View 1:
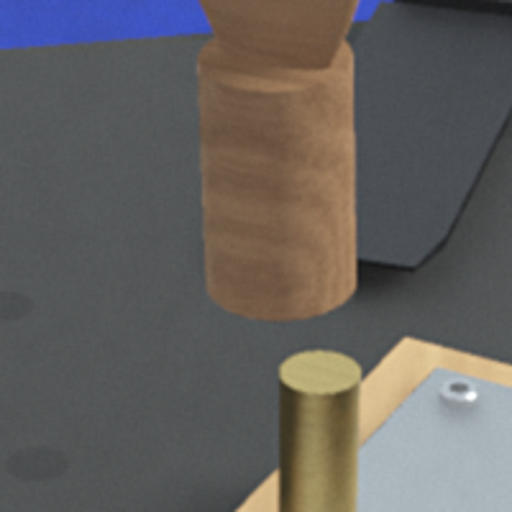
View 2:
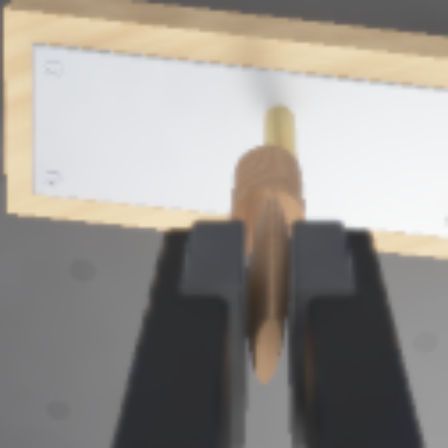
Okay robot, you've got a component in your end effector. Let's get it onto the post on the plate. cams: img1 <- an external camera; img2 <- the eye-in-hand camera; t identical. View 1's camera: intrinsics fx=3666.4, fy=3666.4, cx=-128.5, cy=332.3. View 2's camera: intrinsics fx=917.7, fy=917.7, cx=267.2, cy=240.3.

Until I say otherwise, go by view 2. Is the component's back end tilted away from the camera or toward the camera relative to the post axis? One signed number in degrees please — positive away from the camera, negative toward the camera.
-2.1

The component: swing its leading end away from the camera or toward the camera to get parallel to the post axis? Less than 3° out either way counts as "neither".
neither

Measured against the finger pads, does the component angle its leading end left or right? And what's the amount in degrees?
0.0°

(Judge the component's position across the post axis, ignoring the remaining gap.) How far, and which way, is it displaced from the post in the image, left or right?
3 mm left

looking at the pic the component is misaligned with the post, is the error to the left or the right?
to the left

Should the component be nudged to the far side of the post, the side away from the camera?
Yes

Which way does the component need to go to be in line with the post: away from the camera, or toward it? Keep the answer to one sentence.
It needs to go away from the camera.
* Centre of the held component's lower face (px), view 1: x=281, y=285
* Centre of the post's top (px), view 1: x=320, y=372
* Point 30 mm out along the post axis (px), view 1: x=325, y=96
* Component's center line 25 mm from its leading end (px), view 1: x=274, y=47
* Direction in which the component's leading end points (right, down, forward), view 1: [0.08, 0.86, 0.50]
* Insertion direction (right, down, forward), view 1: [0.05, 0.86, 0.51]
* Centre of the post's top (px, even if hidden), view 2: x=281, y=170
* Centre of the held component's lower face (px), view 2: x=267, y=176
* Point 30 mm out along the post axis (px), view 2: x=282, y=233
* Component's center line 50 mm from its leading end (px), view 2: x=268, y=294
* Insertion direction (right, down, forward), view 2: [0.00, -0.46, 0.89]
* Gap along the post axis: 11 mm
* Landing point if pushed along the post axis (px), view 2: x=267, y=157
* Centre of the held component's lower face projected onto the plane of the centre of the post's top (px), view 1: x=279, y=380
